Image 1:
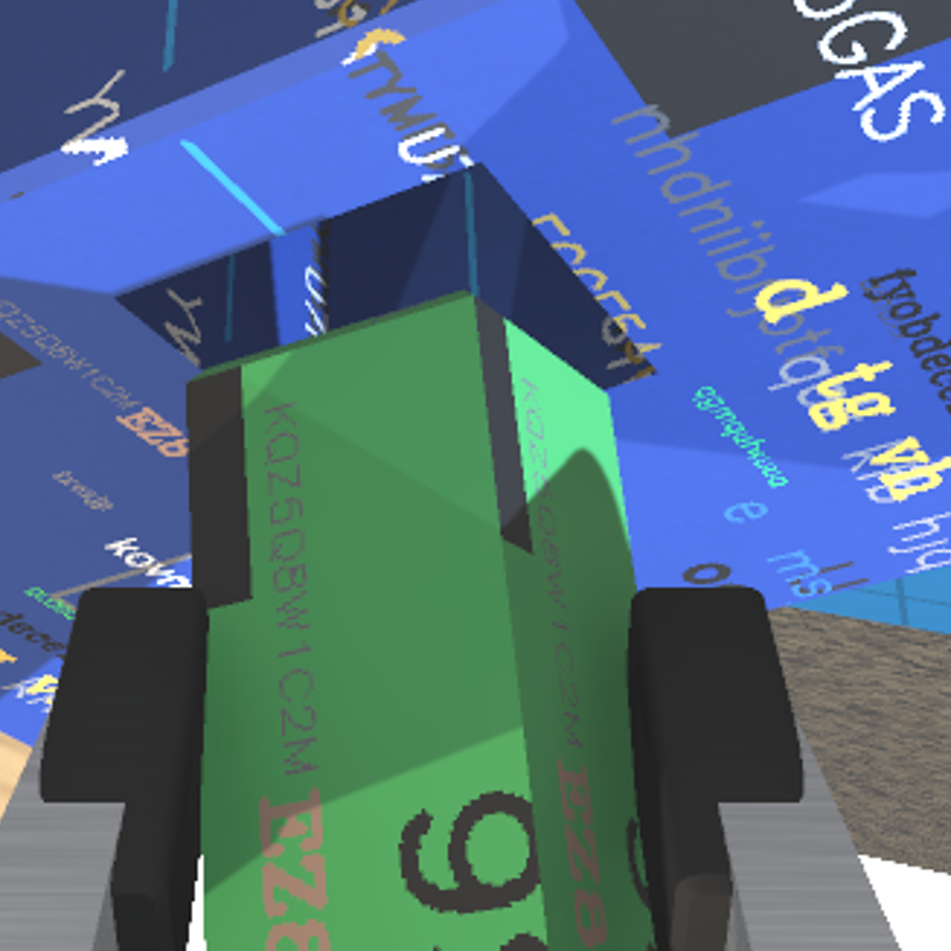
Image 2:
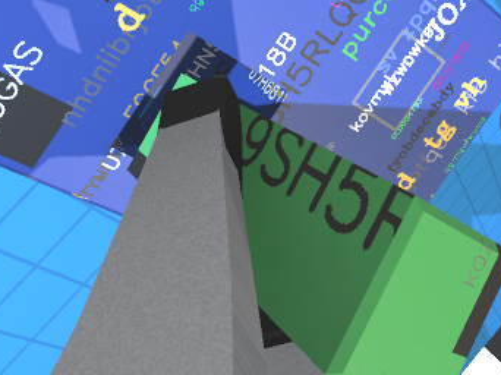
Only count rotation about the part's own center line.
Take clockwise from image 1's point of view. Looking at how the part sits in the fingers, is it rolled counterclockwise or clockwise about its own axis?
counterclockwise
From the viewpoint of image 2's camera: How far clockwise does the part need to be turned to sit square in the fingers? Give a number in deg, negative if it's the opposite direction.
28.2
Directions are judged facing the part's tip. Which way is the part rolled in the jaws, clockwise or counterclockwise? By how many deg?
28.2° clockwise
